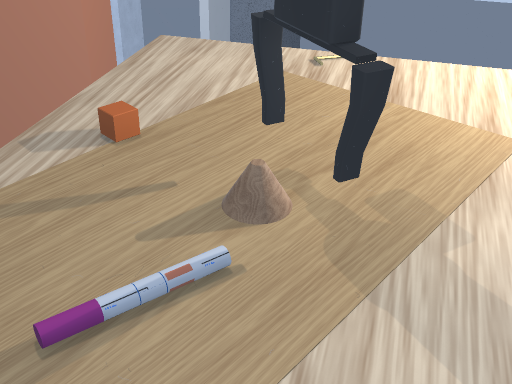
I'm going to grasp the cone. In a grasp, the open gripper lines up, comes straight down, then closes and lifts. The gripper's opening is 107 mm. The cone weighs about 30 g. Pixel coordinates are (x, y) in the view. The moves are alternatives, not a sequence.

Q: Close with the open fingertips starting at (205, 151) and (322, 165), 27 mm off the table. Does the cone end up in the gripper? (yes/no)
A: no

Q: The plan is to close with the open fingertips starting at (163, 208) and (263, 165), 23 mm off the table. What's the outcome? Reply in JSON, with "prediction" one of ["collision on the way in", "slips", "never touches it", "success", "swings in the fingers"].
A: {"prediction": "slips"}
